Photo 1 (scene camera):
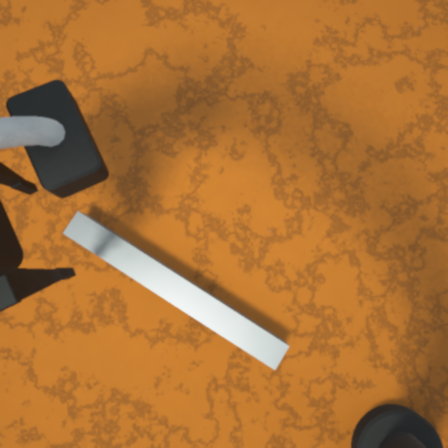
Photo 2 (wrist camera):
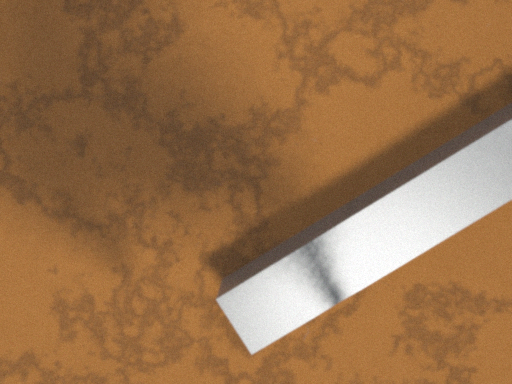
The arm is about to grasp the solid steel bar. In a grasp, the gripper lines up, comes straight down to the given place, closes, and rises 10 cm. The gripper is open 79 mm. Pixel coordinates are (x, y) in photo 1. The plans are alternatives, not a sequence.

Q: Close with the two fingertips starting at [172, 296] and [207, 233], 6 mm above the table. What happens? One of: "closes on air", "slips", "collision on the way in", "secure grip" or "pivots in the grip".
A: collision on the way in

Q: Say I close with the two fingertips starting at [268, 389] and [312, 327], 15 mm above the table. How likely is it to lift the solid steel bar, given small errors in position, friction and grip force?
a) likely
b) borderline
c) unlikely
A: c
